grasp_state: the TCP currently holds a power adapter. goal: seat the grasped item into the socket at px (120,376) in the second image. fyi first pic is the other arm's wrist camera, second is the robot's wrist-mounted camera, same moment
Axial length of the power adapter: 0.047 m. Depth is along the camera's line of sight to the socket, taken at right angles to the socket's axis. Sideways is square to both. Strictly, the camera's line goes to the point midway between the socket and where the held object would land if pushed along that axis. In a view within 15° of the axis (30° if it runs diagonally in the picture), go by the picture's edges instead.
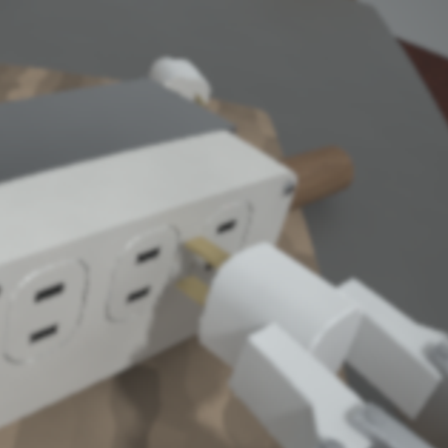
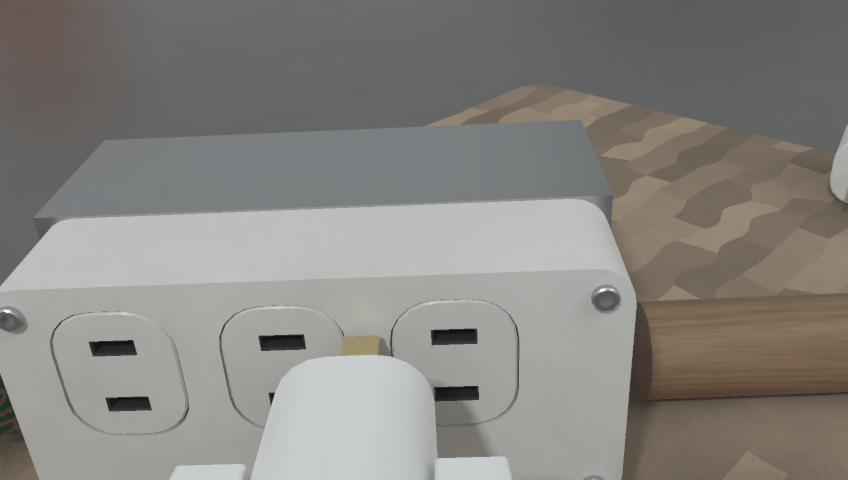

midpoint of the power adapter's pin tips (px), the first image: (187, 260)
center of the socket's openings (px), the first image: (46, 313)
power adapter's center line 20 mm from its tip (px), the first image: (243, 300)
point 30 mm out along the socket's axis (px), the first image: (130, 399)
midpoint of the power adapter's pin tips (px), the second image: (364, 369)
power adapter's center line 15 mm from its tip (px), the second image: (358, 420)
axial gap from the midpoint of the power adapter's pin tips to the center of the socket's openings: 1.7 mm
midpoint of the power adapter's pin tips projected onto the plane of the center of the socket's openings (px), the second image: (365, 363)
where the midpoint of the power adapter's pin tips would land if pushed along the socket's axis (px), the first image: (183, 257)
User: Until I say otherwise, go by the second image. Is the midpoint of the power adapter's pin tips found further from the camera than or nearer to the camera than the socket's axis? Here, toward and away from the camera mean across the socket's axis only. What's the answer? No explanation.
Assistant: nearer
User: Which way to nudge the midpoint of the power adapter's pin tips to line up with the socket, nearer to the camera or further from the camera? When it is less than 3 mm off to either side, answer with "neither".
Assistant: further
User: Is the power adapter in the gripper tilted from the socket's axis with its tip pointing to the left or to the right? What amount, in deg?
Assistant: 1° right
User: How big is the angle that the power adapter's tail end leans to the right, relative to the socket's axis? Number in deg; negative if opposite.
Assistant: -1
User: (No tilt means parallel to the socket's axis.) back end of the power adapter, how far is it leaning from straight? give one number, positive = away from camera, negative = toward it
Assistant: -4°
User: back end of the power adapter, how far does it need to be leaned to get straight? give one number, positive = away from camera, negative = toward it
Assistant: +4°
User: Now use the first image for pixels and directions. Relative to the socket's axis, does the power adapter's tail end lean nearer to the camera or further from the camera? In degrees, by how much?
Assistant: 3° nearer
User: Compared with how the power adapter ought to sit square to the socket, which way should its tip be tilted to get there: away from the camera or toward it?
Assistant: Toward it
